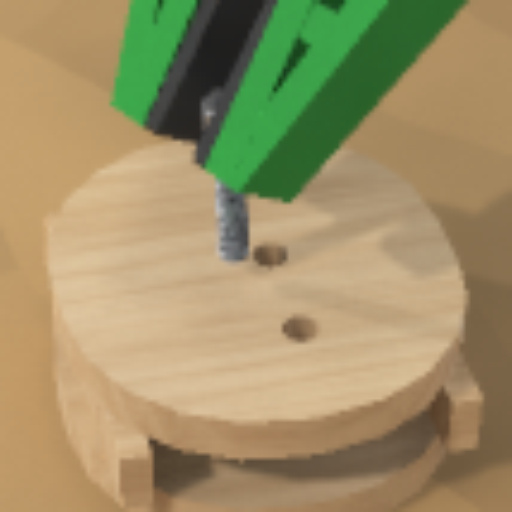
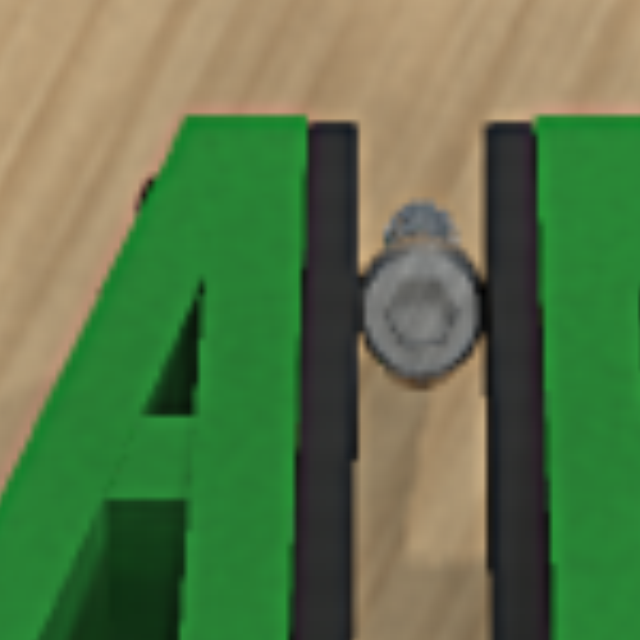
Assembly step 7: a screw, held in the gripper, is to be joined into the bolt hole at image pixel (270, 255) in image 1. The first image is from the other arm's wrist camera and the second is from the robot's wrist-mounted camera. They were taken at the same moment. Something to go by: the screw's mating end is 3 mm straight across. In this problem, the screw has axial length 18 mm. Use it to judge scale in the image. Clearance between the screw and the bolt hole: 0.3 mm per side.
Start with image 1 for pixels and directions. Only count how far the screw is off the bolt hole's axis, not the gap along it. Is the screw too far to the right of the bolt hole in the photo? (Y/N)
N
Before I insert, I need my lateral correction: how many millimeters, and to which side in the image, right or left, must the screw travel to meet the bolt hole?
3 mm, right
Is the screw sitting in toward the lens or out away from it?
in
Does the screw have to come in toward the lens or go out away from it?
out
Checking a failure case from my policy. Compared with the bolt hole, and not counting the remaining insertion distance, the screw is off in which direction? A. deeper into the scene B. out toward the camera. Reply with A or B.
B
